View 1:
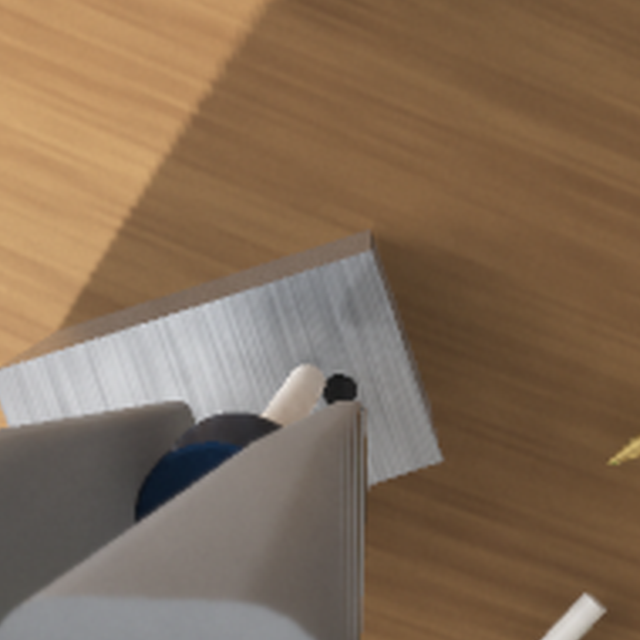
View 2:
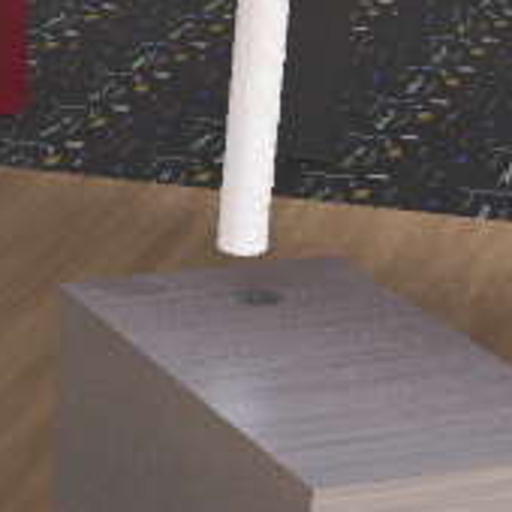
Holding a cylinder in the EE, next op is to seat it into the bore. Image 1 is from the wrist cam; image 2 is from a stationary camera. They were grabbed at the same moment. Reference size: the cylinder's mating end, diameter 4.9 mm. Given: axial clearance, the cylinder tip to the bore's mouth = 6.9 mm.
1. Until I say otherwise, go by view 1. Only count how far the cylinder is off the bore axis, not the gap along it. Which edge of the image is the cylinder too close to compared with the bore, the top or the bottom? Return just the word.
top
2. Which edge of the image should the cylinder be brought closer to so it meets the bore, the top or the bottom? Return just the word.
bottom
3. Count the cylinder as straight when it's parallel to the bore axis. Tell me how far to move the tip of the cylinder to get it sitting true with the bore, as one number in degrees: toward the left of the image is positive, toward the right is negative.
4°
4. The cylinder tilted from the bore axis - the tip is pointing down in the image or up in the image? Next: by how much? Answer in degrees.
up, 1°
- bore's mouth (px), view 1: [339, 391]
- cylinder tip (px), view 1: [307, 382]
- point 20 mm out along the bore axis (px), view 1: [336, 419]
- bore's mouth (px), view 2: [256, 297]
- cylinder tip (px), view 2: [241, 246]
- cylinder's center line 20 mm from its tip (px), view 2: [259, 51]
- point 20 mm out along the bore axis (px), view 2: [269, 105]
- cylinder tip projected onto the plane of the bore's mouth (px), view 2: [237, 311]
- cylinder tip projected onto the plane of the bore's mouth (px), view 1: [309, 373]
